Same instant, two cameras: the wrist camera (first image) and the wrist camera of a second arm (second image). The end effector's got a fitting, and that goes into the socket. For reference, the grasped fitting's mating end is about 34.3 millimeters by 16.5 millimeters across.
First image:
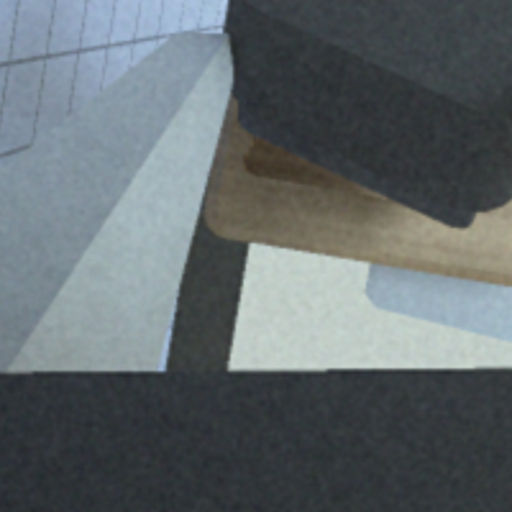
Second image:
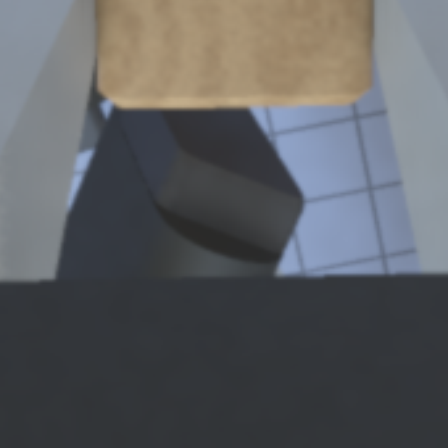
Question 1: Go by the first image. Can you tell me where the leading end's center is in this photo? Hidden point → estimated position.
(374, 133)
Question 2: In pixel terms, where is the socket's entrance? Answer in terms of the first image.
(370, 136)
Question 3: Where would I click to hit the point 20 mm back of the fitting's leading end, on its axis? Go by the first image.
(390, 64)
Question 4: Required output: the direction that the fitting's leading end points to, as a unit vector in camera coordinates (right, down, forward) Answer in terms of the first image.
[-0.12, 0.46, 0.88]
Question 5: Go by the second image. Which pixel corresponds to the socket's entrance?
(213, 39)
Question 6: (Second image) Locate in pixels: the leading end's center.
(215, 124)
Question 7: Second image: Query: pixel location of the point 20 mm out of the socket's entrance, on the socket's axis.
(216, 186)
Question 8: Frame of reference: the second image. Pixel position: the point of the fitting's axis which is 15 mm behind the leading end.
(171, 224)
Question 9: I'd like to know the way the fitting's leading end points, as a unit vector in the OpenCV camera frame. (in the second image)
[0.39, -0.89, -0.23]
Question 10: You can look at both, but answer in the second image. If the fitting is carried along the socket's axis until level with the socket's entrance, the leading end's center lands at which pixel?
(213, 39)
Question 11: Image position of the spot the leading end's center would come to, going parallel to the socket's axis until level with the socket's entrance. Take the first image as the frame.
(371, 136)
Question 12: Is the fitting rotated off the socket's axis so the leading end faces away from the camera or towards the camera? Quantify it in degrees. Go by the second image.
1° towards
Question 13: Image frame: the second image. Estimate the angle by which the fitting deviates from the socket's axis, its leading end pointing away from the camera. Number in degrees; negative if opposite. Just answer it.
-1
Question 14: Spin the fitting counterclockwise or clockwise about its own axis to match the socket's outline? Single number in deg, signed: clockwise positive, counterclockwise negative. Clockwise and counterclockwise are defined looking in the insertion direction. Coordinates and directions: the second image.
-17
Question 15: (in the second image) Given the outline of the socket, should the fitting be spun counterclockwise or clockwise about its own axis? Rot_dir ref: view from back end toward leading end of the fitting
Counterclockwise
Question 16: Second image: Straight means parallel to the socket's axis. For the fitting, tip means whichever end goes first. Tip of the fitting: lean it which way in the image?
Left
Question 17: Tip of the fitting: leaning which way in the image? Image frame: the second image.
Right
